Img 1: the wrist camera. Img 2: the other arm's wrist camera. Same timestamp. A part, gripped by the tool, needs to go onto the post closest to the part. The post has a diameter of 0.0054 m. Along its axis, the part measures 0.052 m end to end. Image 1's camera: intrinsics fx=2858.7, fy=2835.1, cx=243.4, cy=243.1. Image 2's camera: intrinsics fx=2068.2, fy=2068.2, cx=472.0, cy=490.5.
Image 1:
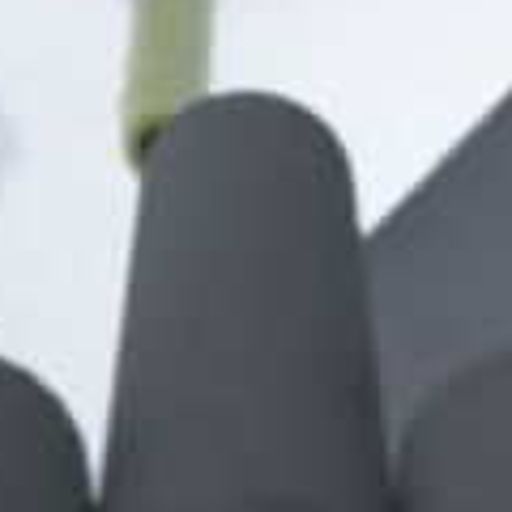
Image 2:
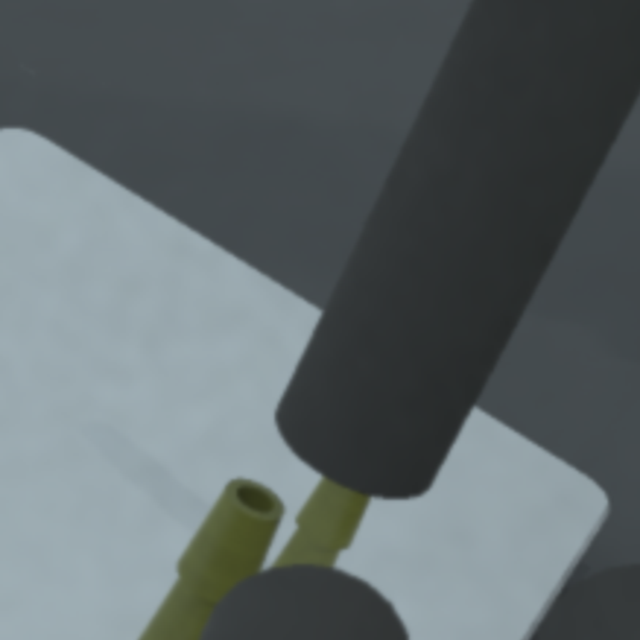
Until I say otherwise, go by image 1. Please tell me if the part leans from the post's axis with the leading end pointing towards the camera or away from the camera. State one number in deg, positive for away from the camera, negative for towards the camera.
+2

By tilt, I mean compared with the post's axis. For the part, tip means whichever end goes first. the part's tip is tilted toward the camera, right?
no

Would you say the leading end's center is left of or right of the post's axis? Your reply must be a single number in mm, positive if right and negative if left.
+5

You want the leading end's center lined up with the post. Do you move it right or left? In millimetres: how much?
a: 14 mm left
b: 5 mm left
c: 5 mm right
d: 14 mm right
b
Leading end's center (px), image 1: [247, 191]
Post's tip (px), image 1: [161, 149]
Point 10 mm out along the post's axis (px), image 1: [155, 212]
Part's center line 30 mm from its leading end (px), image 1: [245, 402]
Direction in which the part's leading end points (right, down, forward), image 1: [0.00, -0.31, 0.95]
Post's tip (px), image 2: [255, 499]
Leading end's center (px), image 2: [353, 449]
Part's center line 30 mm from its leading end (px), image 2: [560, 38]
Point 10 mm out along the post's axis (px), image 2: [318, 377]
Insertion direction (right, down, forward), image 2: [-0.45, 0.77, 0.46]
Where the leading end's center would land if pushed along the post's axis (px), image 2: [318, 513]
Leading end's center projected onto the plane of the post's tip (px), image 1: [247, 158]

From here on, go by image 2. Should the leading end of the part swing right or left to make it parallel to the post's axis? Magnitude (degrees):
Left, 1 deg
